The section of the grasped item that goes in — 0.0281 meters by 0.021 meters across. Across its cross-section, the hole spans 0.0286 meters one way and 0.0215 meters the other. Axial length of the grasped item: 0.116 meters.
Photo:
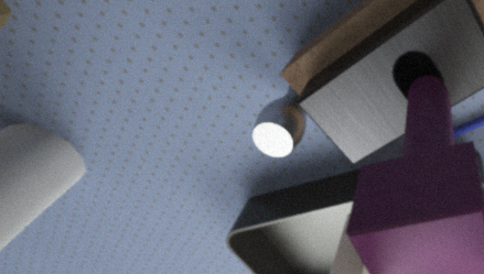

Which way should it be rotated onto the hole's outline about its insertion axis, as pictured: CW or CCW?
CCW
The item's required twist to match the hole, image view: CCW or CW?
CCW
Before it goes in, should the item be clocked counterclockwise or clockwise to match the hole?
counterclockwise
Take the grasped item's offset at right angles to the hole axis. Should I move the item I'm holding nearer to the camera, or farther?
I should move it nearer.
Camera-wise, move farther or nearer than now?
Nearer
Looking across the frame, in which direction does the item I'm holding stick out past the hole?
To the right.
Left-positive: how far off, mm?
-6.3 mm
